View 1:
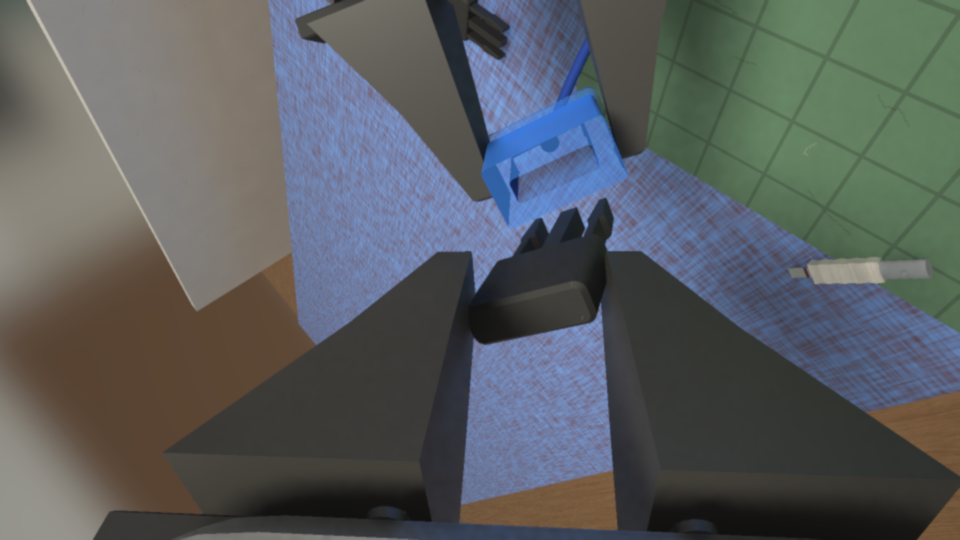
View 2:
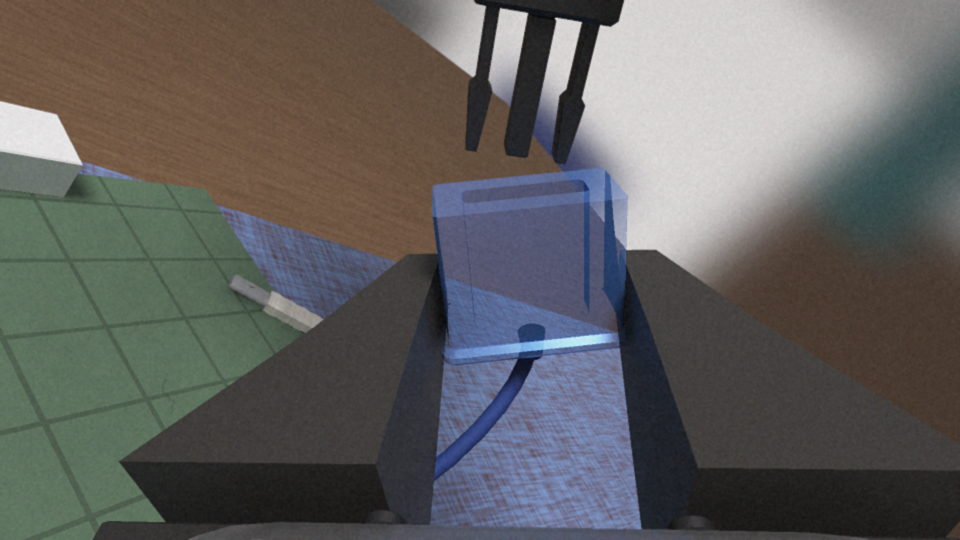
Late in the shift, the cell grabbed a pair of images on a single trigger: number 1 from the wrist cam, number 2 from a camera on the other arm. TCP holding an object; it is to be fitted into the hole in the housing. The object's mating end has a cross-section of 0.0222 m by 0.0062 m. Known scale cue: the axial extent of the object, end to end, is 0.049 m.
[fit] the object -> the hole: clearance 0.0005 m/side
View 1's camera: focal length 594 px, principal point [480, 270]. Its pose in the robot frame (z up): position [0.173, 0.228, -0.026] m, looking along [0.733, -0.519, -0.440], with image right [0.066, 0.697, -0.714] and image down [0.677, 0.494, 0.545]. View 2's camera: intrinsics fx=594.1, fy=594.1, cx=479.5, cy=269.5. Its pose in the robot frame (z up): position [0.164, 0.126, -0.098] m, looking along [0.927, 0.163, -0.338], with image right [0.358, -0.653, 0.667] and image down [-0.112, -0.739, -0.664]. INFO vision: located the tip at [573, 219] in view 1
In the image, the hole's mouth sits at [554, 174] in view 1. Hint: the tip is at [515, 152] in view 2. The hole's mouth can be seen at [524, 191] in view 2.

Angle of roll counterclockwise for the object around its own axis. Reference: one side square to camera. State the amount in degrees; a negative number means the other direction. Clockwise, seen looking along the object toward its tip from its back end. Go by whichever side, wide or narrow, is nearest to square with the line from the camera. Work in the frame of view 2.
8

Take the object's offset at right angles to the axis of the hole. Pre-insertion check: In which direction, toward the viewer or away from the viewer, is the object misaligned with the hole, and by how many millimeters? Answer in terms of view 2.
Away from the viewer, 12 mm

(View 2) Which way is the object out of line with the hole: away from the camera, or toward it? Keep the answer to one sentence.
It is out of line away from the camera.

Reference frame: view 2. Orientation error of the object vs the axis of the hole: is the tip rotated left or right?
left

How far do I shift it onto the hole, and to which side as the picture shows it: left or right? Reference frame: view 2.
1 mm to the right

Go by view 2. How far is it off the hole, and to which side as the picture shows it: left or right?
1 mm to the left

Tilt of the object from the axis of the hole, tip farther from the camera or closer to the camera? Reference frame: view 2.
farther

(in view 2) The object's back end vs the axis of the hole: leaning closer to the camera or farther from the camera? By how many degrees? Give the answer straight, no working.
closer, 4°

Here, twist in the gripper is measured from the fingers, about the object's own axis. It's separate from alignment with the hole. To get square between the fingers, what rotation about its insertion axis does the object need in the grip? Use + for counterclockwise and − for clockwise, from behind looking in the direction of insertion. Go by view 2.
-23°

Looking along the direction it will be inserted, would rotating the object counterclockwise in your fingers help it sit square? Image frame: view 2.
No

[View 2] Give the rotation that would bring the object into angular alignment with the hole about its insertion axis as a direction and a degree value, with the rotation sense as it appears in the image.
anticlockwise 2 deg
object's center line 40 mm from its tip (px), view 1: [537, 294]
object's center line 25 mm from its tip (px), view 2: [541, 19]
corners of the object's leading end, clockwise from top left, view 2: [465, 139], [561, 153], [566, 164], [465, 150]
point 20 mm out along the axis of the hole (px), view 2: [518, 79]
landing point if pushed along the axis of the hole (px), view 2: [516, 172]
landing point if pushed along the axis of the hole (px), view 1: [572, 213]

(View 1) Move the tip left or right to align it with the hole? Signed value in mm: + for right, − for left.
-3
